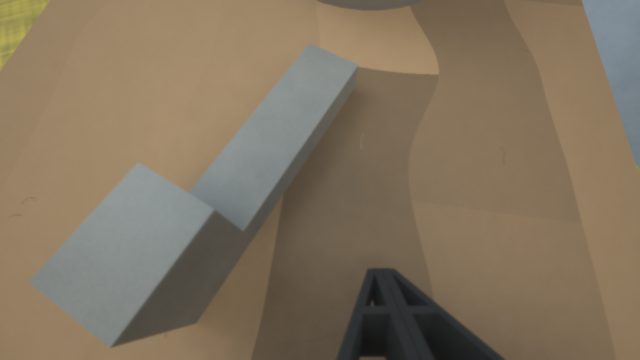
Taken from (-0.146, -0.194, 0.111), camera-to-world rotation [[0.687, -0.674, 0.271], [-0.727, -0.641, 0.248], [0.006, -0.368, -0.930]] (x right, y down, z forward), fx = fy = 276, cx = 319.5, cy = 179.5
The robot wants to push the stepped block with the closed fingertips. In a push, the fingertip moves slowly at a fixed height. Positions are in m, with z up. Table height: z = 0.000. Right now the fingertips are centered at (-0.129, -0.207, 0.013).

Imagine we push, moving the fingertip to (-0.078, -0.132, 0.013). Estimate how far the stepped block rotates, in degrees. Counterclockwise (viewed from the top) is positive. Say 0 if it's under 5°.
12

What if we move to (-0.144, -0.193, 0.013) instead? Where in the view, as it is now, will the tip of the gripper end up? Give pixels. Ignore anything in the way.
(318, 282)

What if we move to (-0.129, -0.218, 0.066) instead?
(511, 323)

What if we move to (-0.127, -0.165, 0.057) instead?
(280, 131)
